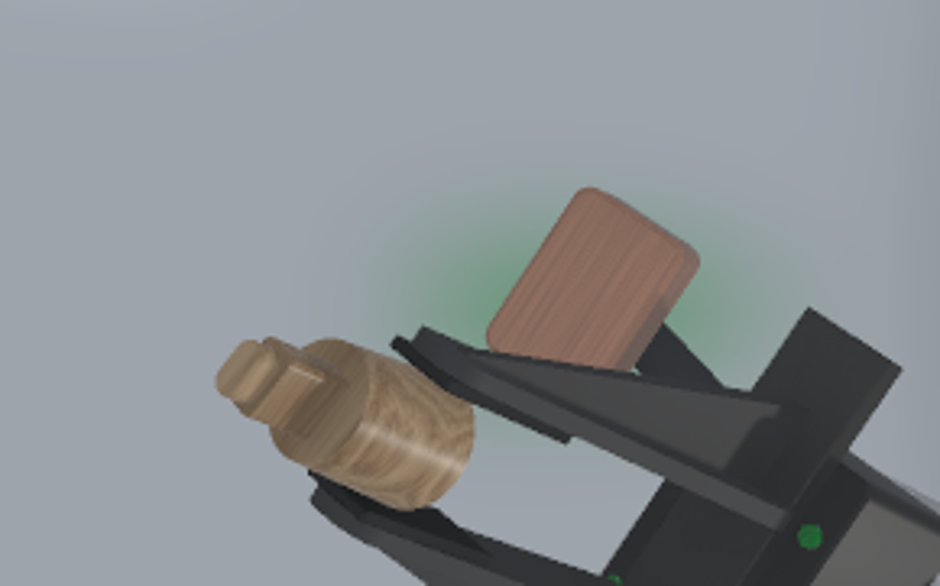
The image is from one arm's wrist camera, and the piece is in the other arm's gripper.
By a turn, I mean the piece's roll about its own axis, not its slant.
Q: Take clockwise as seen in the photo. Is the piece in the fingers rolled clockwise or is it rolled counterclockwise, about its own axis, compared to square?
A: Clockwise
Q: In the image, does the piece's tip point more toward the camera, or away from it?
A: Toward
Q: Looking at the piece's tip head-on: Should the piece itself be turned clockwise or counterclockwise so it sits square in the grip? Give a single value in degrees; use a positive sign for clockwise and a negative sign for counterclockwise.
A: -6
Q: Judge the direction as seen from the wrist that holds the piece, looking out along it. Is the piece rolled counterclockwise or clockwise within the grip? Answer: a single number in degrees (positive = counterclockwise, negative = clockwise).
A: 6
